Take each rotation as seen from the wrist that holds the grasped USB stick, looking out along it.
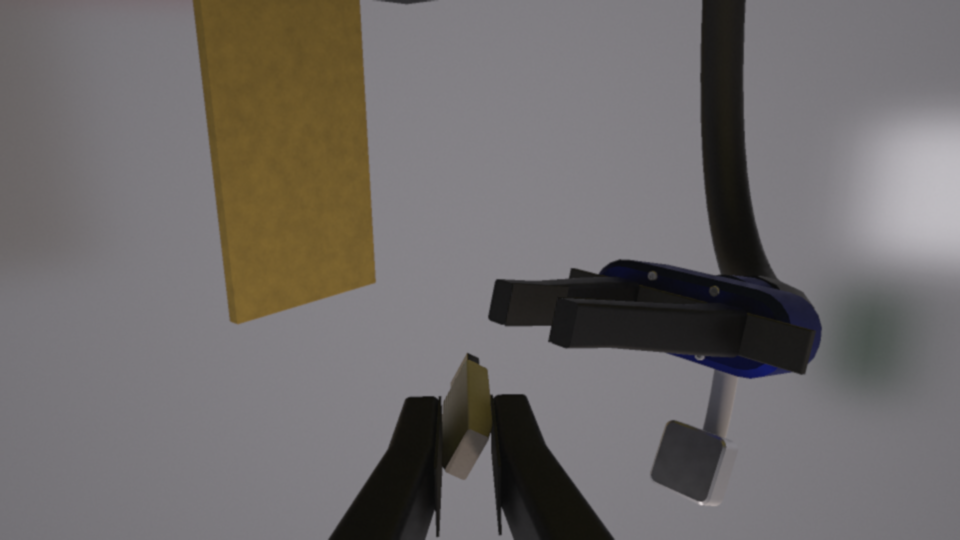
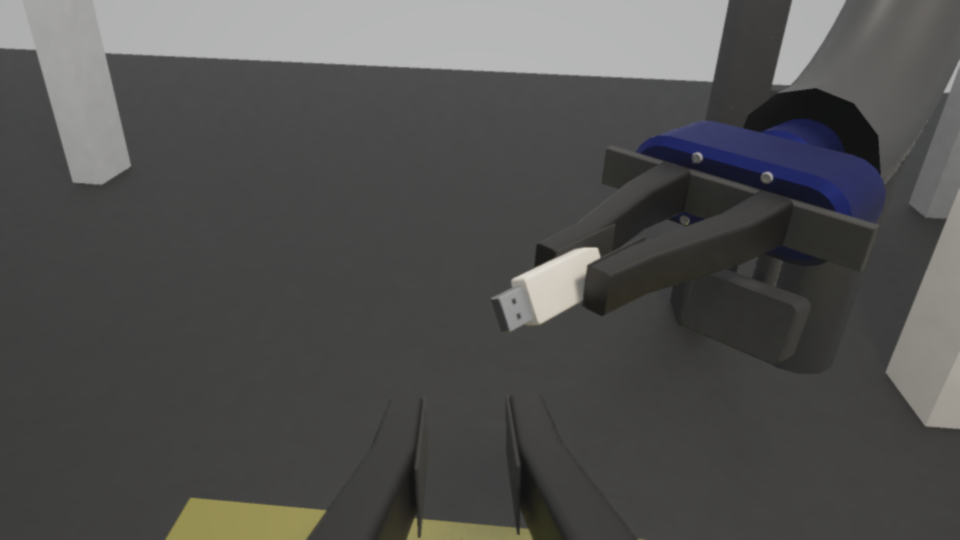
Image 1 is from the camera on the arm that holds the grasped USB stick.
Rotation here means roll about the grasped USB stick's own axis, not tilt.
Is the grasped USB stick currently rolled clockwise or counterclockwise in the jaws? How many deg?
Clockwise, 28°
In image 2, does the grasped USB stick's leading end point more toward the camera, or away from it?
Toward
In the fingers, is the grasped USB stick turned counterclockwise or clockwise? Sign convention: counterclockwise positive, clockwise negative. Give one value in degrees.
-28
